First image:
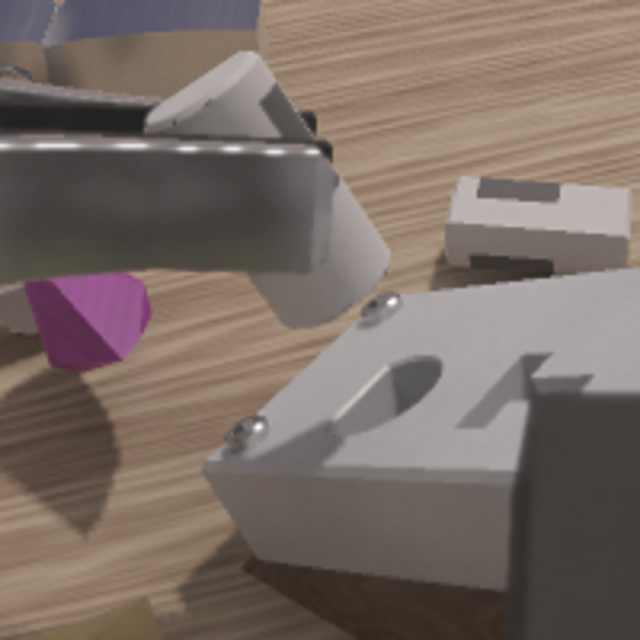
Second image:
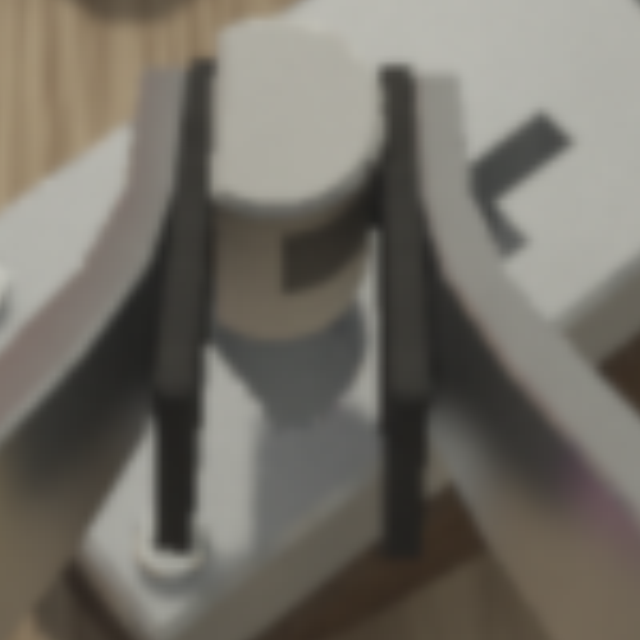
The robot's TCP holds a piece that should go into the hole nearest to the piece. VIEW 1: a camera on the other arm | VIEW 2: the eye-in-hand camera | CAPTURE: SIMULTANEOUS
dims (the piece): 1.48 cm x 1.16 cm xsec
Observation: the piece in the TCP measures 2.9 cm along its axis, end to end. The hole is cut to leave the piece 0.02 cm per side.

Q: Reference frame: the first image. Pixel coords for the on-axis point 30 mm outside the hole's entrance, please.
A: (258, 176)

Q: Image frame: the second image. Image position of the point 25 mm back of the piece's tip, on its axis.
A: (276, 131)

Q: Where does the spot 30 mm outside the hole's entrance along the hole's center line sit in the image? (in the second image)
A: (246, 181)

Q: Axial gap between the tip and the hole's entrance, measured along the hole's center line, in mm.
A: 14.1 mm

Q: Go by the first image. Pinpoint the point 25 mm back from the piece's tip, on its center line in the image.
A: (215, 113)

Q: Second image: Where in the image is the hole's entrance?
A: (274, 339)

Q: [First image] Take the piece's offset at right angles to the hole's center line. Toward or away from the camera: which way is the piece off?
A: Toward the camera

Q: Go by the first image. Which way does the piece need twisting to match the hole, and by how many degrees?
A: Counterclockwise, 39°

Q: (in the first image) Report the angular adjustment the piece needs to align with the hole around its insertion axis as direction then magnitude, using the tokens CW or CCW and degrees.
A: CCW 39

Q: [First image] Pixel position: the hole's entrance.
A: (381, 394)

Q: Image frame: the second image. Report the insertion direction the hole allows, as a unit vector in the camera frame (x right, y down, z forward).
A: [0.05, 0.52, 0.85]

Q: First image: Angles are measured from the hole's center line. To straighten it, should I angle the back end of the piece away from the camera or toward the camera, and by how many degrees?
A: Away from the camera, 4 degrees

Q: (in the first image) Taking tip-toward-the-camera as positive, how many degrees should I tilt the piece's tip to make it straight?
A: 4 degrees

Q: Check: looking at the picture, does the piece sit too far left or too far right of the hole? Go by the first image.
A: Too far right

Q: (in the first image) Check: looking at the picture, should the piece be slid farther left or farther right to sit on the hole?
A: Farther left

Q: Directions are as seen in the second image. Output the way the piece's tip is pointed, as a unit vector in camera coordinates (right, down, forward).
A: [-0.02, 0.45, 0.89]

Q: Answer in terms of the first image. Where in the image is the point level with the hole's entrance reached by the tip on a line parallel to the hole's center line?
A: (395, 391)

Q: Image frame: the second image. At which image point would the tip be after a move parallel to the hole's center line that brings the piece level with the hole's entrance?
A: (287, 321)

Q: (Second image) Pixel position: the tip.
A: (275, 251)

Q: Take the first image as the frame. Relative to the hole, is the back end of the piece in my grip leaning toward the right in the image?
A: No

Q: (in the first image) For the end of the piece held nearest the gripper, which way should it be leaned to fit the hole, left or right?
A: right

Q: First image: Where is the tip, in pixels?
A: (338, 291)
